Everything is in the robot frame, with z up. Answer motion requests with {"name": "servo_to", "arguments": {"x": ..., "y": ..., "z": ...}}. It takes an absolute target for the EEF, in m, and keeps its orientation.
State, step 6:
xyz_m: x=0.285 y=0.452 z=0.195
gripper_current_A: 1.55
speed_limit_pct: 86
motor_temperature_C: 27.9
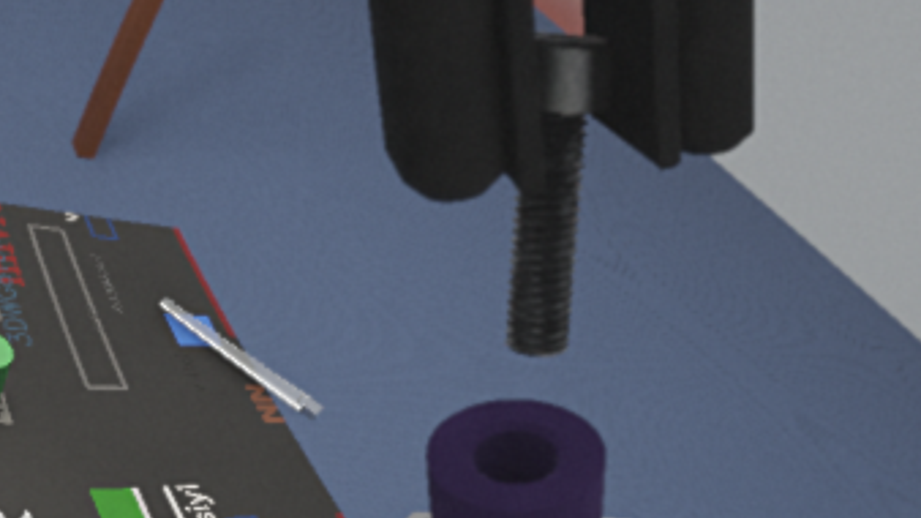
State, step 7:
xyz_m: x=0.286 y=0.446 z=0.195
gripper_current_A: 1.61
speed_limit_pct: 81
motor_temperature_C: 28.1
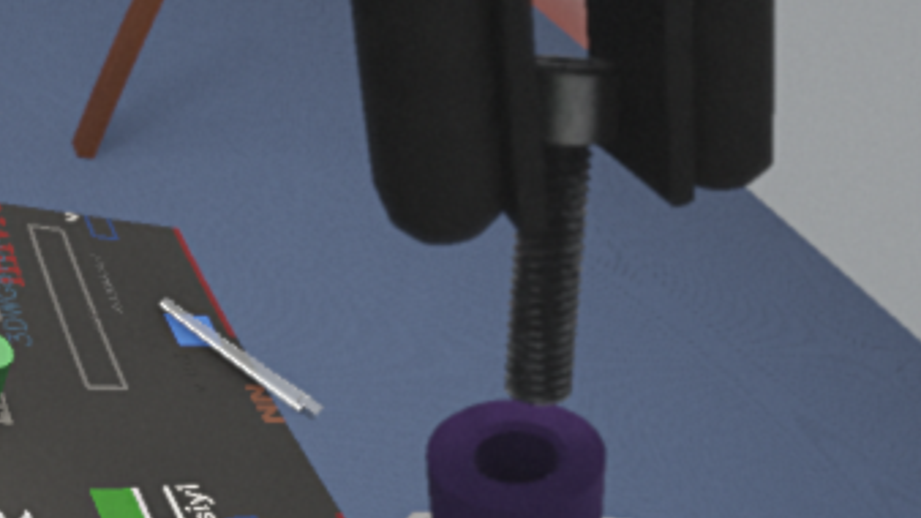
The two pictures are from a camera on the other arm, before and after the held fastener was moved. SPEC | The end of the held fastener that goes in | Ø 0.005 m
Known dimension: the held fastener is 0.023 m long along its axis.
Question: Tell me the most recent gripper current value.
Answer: 1.61 A
